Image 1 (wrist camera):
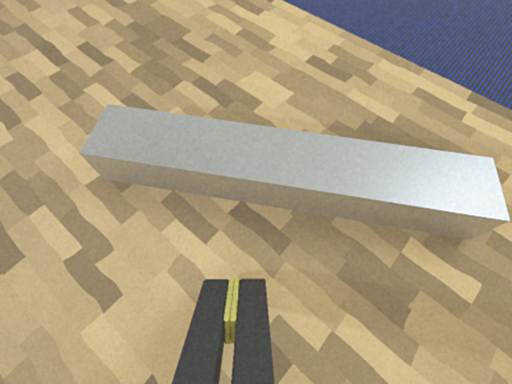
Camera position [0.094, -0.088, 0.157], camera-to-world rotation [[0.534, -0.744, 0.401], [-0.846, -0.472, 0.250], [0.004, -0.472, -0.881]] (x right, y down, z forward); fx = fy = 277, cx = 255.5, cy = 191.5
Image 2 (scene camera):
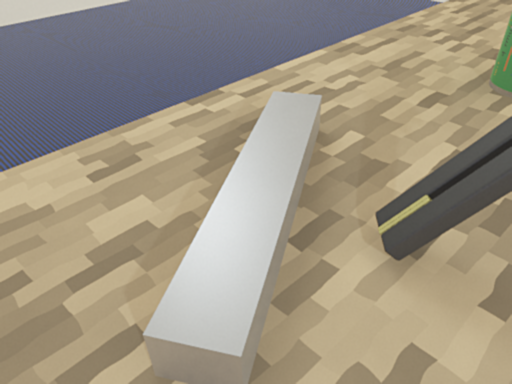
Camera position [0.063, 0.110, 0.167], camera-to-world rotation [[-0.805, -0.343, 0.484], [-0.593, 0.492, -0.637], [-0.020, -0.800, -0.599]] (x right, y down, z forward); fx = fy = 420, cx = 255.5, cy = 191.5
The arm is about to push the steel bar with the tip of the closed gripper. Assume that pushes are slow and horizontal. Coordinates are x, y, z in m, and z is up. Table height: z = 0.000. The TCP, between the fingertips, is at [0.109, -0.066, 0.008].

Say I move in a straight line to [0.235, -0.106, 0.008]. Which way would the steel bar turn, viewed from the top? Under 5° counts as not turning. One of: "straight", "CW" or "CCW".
CCW

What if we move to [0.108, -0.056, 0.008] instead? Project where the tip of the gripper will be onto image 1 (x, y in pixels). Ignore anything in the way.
[218, 278]
